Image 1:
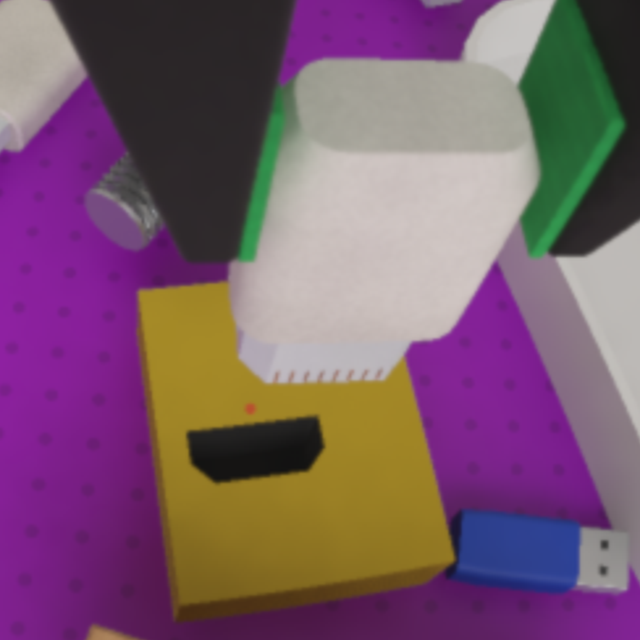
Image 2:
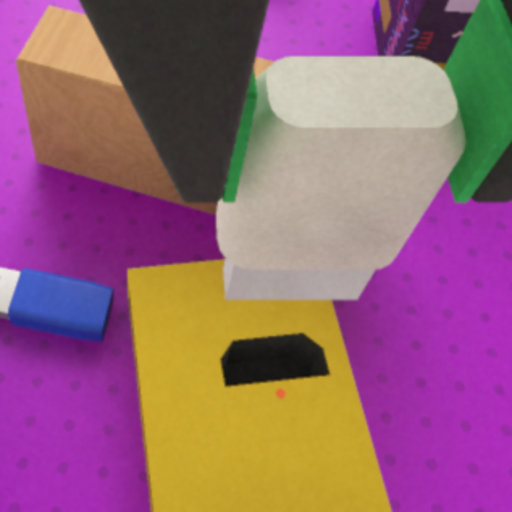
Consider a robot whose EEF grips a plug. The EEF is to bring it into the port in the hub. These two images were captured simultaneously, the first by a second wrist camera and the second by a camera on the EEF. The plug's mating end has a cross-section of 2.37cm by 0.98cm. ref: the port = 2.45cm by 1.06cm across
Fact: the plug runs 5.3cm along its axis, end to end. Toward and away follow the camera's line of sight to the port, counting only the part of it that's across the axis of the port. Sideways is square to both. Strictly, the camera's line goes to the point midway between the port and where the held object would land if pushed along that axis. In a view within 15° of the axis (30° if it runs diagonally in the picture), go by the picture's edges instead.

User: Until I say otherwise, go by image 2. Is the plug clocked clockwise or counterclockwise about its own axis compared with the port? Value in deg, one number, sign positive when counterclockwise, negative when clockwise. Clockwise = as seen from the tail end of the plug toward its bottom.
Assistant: -6
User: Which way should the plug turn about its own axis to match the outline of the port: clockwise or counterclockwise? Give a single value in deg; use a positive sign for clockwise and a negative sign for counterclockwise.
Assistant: -6
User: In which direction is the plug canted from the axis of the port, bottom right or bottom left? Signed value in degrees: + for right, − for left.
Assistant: 0
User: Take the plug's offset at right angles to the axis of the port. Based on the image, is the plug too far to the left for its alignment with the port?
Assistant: Yes
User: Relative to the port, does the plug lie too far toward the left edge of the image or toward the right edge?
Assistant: It lies too far toward the left edge.
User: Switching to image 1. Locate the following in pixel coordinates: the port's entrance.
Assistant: (257, 450)
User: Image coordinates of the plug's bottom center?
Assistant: (321, 350)
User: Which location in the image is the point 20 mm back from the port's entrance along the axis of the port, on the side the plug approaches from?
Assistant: (273, 407)
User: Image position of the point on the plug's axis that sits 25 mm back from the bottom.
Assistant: (358, 257)
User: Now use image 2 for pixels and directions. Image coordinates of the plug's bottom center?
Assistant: (287, 274)
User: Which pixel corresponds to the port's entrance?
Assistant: (272, 358)
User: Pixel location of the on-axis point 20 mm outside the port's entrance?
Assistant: (287, 326)
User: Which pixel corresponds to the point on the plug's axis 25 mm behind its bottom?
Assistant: (315, 205)
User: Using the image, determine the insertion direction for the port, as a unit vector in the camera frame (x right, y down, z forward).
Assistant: [0.00, 0.59, 0.81]
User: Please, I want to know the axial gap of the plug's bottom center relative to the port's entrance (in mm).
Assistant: 42.8
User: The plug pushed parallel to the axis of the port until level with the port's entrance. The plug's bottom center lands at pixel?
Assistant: (256, 354)
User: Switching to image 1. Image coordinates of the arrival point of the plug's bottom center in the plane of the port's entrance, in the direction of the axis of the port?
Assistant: (278, 454)
